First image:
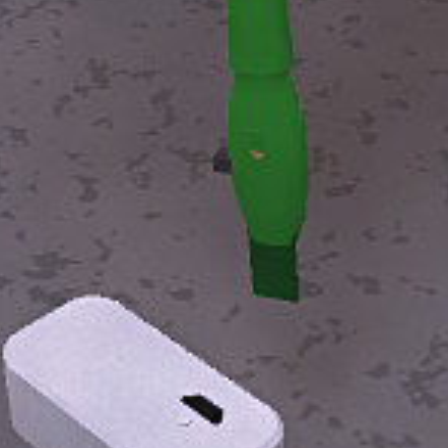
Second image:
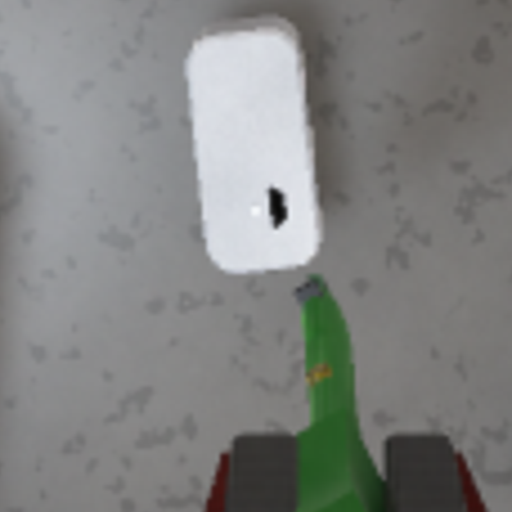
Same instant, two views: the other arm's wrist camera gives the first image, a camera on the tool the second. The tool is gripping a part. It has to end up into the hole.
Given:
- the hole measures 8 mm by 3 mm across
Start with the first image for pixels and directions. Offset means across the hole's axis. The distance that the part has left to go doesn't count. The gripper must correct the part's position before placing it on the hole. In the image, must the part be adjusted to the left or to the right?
To the left
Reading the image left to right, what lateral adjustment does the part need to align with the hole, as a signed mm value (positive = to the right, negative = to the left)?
-10.8 mm
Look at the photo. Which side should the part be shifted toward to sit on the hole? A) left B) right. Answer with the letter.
A
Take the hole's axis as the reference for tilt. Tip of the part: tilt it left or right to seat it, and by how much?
Left by 4°
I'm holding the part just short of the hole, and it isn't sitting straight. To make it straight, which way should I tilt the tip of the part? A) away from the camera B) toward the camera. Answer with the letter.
A
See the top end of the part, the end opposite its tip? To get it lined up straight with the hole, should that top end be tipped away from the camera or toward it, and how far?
Toward the camera, 6 degrees.
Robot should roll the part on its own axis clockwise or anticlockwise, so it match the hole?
clockwise
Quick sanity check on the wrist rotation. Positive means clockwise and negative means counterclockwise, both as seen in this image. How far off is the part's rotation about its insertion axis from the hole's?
-21°
